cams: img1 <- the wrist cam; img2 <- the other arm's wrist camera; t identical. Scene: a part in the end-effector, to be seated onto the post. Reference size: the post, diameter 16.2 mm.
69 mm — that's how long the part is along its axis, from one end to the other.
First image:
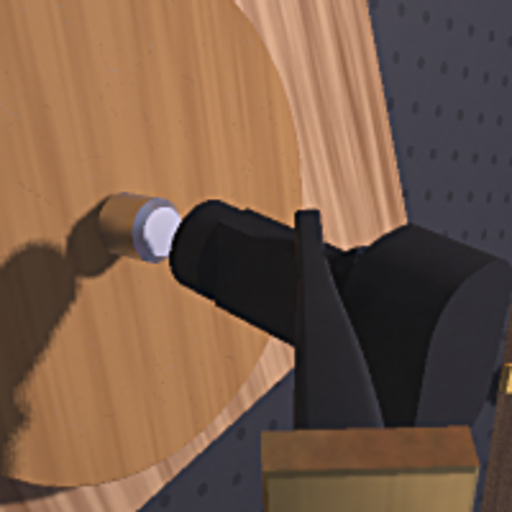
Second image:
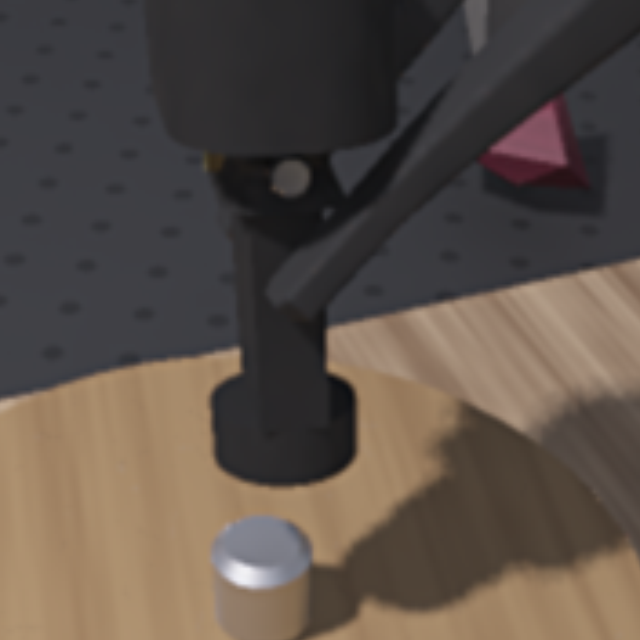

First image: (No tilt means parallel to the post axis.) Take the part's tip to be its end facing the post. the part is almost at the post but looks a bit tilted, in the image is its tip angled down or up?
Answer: its tip is angled up.

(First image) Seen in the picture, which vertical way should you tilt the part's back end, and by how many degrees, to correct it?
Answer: Up, 11°

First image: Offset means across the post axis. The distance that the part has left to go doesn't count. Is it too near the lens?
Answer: Yes

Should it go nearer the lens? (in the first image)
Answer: No

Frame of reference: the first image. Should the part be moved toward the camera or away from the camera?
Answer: away from the camera

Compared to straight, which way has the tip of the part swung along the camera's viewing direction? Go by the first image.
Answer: Toward the camera
